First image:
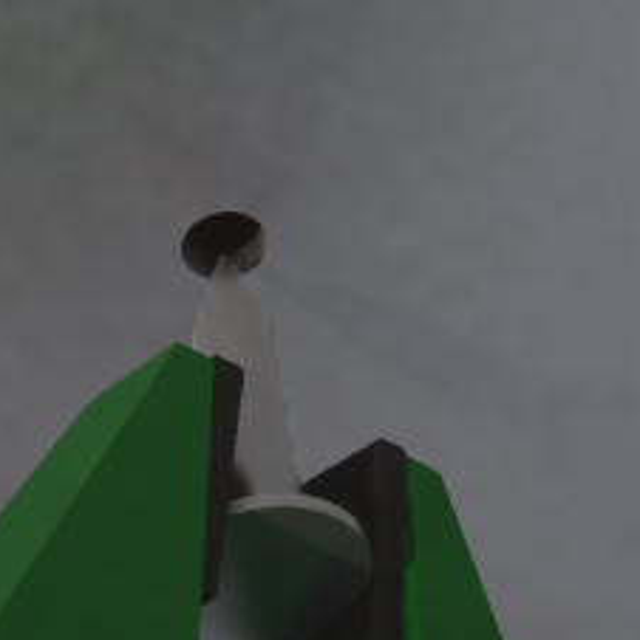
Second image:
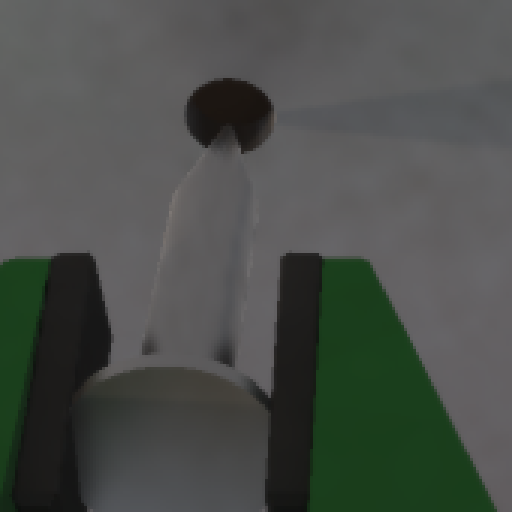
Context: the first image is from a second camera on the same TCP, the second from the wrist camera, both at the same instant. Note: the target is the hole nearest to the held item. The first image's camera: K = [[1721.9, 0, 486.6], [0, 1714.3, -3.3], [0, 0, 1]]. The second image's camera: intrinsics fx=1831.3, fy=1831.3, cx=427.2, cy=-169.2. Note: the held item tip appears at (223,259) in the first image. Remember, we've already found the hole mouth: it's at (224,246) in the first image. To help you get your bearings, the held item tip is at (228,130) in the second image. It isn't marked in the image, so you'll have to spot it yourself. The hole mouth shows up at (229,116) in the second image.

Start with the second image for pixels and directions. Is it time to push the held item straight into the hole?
Yes. It's lined up and straight, so push it straight in.
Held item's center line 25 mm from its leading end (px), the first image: (258,521)
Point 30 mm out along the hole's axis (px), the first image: (268,568)
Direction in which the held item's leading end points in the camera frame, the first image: [-0.21, -0.50, 0.84]
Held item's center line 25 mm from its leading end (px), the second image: (183,391)
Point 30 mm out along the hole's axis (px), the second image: (175,437)
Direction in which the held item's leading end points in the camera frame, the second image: [0.00, -0.44, 0.90]
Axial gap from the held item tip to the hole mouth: 1.2 mm
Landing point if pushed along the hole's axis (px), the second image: (229,120)
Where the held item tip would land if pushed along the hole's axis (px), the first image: (222,248)
